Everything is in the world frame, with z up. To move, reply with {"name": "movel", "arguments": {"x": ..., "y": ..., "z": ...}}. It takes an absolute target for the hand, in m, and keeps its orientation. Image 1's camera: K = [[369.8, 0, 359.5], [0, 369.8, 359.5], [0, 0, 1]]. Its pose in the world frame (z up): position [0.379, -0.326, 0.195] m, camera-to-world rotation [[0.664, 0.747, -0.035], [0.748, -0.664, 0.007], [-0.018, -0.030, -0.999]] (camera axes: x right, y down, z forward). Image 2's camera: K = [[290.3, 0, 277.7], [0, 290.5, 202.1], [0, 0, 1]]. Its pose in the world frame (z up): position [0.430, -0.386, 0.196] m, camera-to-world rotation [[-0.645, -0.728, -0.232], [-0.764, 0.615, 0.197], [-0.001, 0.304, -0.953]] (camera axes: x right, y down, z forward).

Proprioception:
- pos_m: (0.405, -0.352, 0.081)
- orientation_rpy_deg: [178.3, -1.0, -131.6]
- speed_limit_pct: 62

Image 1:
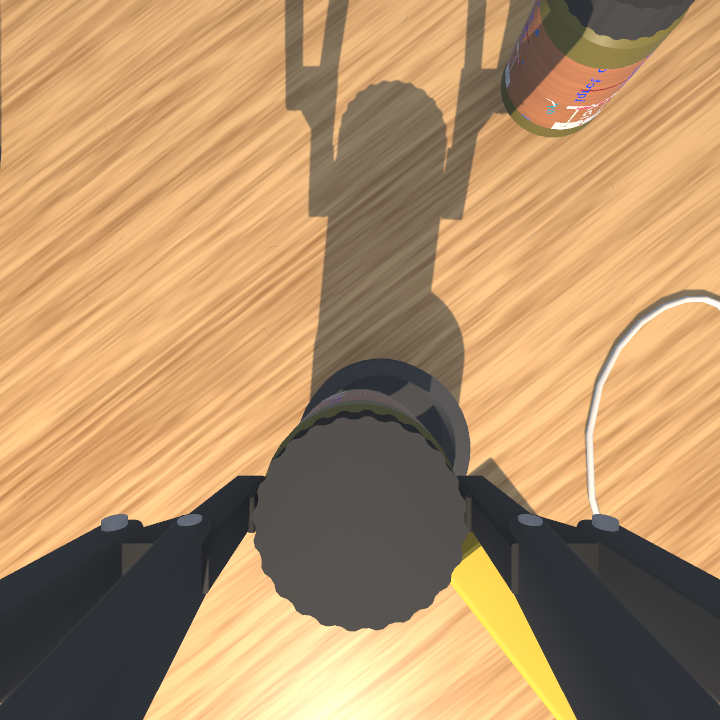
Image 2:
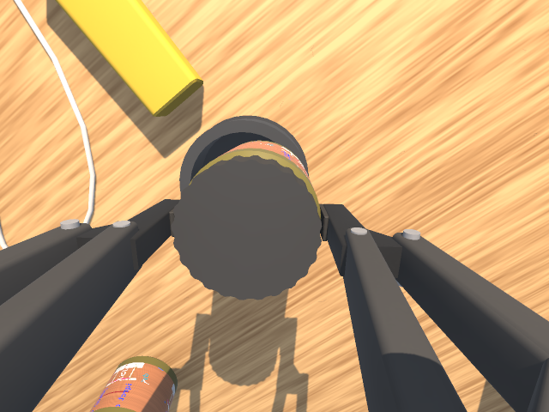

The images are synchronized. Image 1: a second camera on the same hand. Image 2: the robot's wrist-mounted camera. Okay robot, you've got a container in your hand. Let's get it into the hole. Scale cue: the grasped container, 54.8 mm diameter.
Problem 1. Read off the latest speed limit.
62%

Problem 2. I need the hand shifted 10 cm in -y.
{"name": "movel", "arguments": {"x": 0.405, "y": -0.452, "z": 0.081}}

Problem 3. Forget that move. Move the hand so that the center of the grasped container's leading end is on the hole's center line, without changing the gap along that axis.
{"name": "movel", "arguments": {"x": 0.411, "y": -0.344, "z": 0.081}}
